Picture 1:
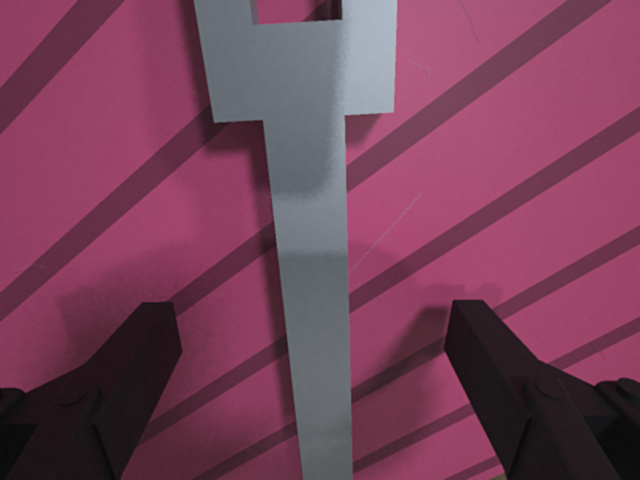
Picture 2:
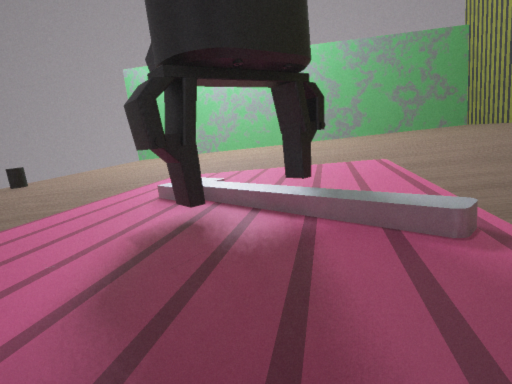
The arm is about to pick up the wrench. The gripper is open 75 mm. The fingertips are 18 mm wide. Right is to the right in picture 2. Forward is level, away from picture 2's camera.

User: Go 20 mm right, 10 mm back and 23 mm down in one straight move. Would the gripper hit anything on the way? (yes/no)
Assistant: yes
